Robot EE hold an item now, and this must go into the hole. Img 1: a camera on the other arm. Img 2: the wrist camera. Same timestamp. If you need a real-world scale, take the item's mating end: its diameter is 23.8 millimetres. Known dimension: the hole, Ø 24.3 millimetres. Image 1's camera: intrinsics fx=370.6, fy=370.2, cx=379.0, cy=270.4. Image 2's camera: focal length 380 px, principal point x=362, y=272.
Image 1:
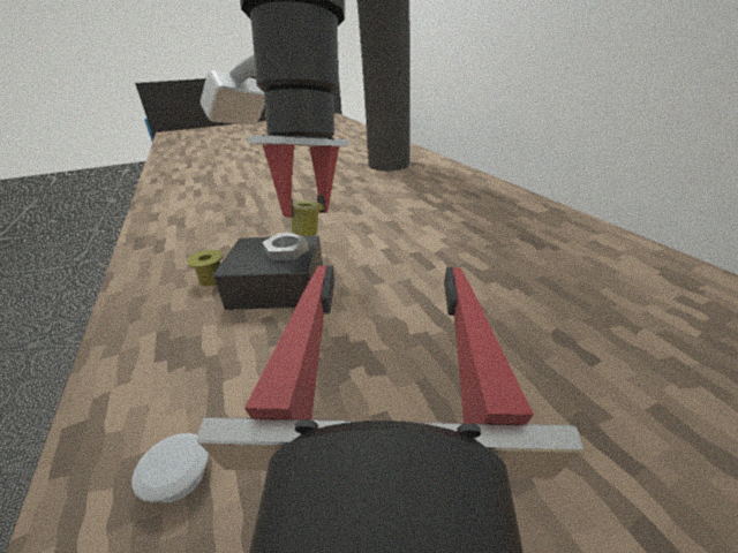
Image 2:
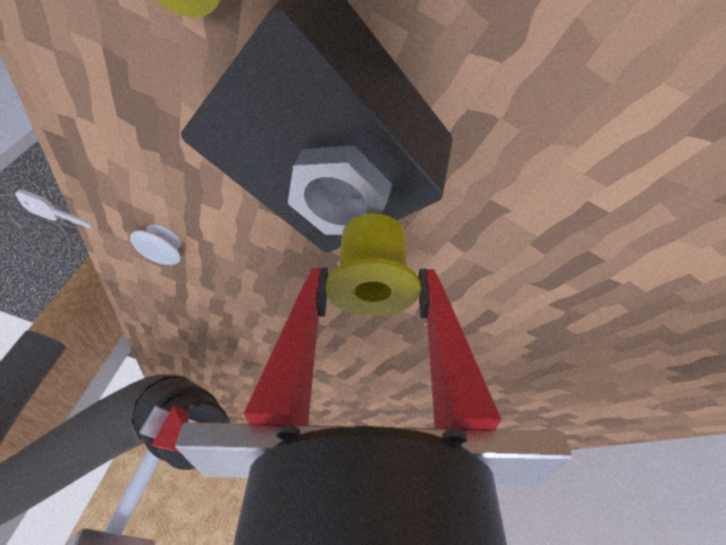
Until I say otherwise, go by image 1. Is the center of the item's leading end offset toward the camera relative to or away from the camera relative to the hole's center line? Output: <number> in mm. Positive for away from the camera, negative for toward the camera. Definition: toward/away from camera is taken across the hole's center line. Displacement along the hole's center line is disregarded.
1.4
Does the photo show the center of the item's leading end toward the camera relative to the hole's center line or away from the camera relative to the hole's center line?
Away
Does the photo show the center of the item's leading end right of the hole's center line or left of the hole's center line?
Right
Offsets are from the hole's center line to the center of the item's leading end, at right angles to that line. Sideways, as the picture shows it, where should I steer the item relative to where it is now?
Further left
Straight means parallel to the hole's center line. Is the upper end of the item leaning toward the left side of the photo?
No
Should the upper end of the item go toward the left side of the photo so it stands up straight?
Yes
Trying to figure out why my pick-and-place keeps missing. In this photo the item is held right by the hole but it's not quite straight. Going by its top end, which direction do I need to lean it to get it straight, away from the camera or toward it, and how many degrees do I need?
Toward the camera, 7°
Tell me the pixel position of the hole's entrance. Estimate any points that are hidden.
x=285, y=241
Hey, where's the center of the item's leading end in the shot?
x=304, y=232
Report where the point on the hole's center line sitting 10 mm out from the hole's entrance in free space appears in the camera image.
x=283, y=231
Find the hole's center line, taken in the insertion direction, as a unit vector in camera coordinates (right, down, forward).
[0.03, 0.85, 0.52]
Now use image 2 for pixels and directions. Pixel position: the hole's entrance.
x=335, y=202
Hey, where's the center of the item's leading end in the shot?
x=373, y=236
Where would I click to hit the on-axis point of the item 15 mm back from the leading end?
x=373, y=268
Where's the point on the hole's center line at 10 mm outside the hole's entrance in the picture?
x=327, y=222
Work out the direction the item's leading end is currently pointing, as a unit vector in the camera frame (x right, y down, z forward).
[0.03, -0.81, 0.59]
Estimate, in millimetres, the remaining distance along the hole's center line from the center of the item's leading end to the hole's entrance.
5.7 mm
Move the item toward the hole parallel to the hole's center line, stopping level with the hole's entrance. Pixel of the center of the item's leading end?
x=376, y=225
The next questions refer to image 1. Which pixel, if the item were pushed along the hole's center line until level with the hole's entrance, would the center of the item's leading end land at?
x=305, y=237
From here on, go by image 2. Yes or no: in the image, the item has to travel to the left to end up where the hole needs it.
Yes
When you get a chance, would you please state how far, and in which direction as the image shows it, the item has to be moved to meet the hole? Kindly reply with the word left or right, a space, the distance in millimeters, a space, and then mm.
left 17.8 mm
